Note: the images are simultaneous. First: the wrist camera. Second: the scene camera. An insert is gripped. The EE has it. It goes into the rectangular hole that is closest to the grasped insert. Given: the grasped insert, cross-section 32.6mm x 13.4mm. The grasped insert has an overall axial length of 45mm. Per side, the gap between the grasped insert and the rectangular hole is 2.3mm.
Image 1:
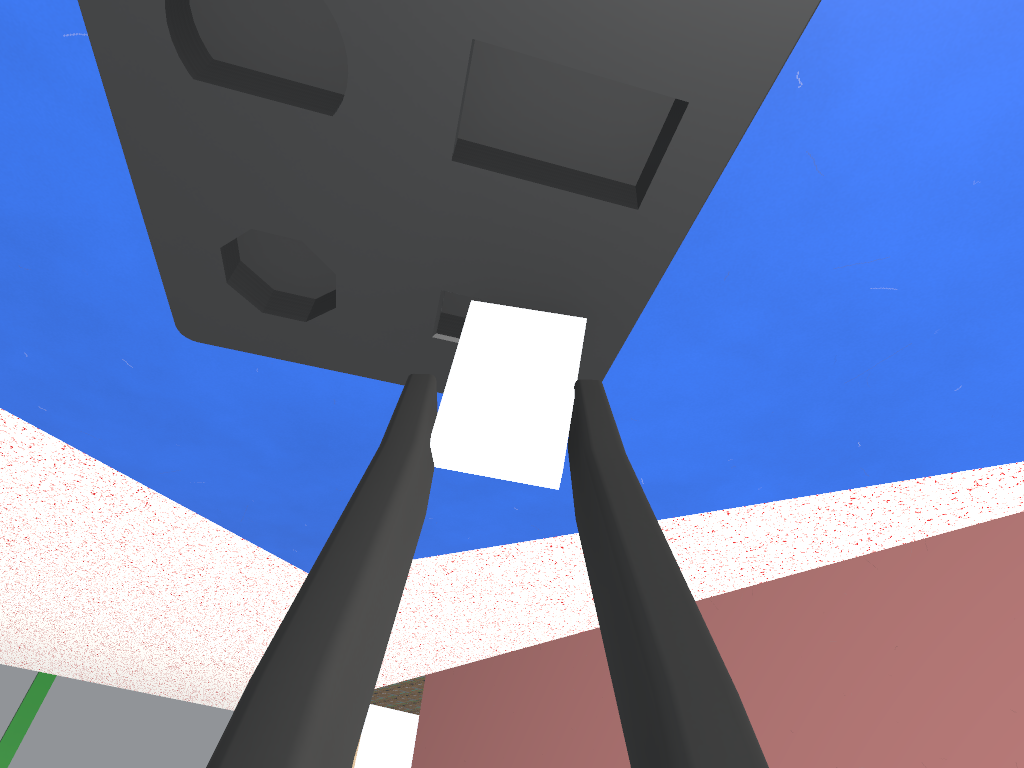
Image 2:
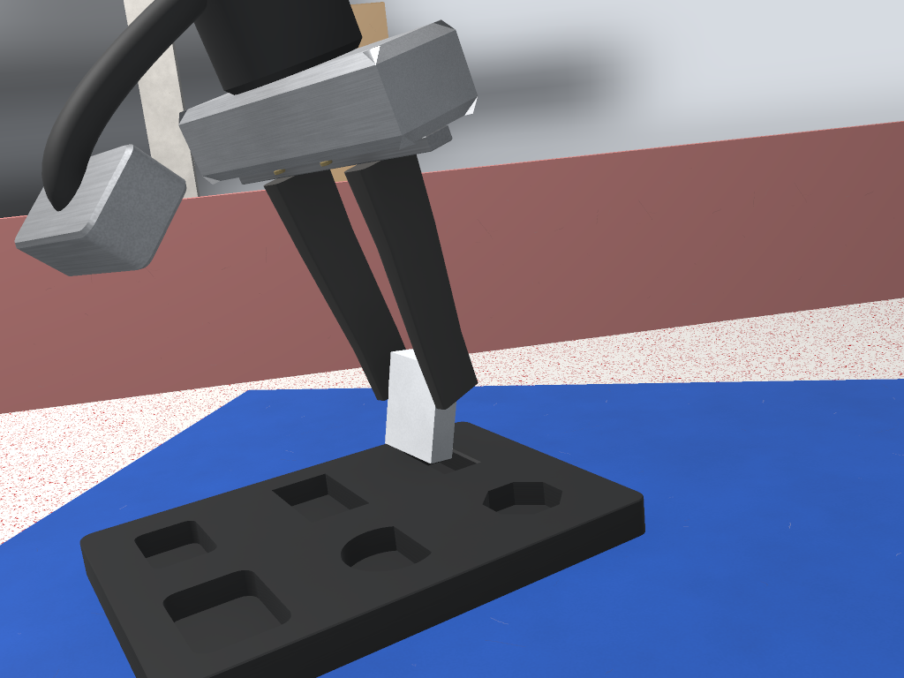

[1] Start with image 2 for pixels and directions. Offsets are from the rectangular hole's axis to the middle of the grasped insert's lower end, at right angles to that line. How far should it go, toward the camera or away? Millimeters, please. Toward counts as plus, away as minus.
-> +2 mm
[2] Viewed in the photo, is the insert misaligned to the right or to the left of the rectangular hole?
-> Left
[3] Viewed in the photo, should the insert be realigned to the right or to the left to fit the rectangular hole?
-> Right
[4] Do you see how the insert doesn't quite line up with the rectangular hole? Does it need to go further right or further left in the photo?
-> It needs to go further right.
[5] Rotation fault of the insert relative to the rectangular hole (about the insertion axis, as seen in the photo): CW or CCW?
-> CCW
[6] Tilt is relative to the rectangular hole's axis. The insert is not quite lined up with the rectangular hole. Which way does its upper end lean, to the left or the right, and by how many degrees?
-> To the right, 10°
